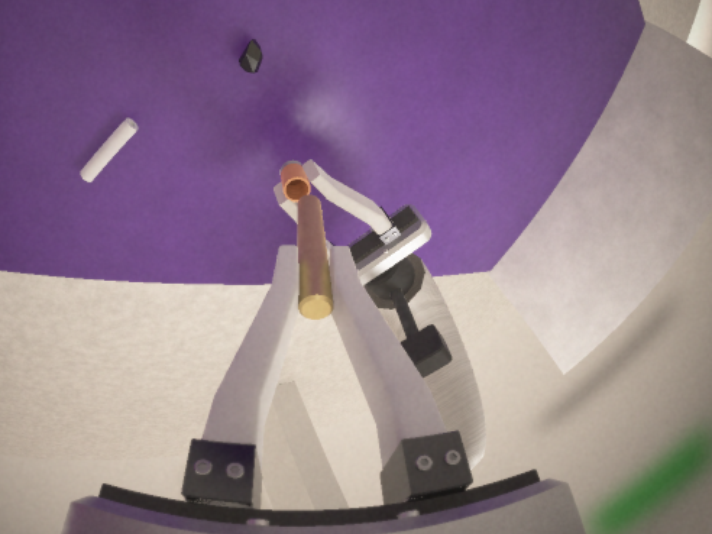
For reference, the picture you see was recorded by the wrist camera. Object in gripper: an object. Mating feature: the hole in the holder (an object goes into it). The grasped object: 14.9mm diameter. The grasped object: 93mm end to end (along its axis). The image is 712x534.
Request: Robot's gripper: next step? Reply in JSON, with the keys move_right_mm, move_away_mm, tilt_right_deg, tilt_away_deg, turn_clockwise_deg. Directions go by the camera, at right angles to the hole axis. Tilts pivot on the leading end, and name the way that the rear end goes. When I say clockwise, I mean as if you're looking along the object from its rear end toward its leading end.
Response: {"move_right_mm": -5.1, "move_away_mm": 0.8, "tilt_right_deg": 6, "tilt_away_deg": 2, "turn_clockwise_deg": 0}

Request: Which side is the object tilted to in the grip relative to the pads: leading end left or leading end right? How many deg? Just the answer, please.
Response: 0 degrees

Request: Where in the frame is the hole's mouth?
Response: (297, 189)

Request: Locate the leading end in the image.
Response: (308, 204)

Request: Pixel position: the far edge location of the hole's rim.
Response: (299, 199)

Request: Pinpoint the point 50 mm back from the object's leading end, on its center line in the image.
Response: (312, 250)

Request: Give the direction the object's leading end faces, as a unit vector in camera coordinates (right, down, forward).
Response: [0.01, -0.46, 0.89]

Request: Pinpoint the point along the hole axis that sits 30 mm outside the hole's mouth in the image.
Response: (302, 210)

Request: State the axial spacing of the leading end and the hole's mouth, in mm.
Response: 25 mm

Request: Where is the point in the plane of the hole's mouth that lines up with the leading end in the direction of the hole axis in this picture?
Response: (303, 186)

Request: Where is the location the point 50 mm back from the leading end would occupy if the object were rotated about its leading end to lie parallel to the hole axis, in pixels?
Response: (322, 250)
